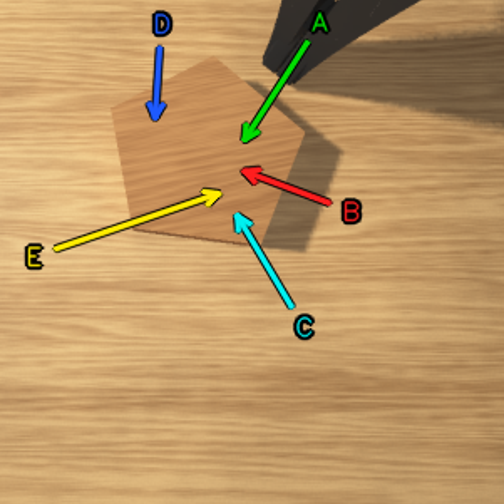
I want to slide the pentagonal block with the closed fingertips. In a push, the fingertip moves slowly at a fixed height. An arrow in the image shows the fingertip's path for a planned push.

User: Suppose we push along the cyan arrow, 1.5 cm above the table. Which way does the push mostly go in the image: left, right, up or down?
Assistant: up

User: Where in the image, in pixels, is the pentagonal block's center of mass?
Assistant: [200, 157]

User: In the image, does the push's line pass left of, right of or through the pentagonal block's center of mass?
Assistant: Through it

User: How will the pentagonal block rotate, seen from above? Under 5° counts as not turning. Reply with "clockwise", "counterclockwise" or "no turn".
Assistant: no turn
